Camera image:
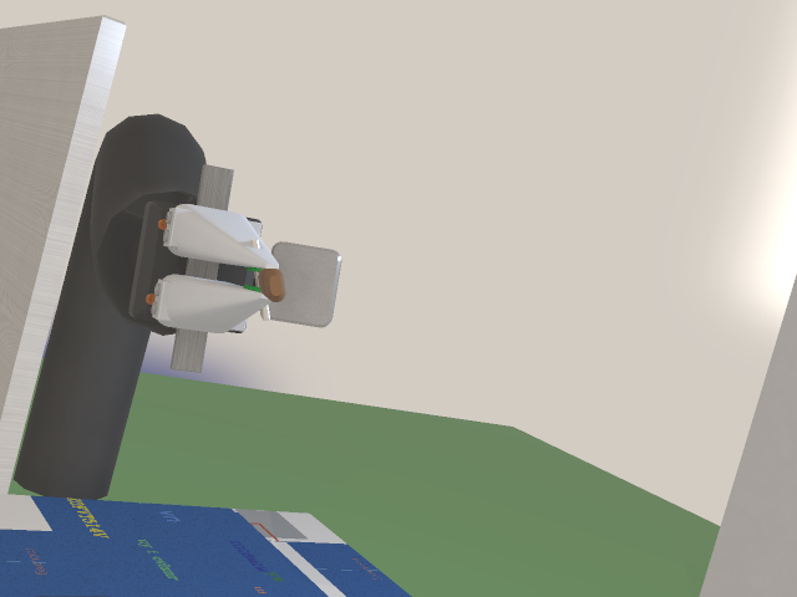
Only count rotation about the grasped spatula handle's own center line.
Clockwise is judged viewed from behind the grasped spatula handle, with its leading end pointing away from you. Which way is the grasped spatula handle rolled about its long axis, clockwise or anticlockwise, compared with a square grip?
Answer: Clockwise
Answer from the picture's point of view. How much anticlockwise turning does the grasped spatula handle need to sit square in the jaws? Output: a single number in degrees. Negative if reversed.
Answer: -18
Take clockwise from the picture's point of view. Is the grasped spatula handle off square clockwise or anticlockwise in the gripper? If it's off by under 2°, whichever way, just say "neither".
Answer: Anticlockwise
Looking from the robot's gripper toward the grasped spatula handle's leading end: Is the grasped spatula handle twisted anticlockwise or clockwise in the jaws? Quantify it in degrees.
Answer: Clockwise, 18°
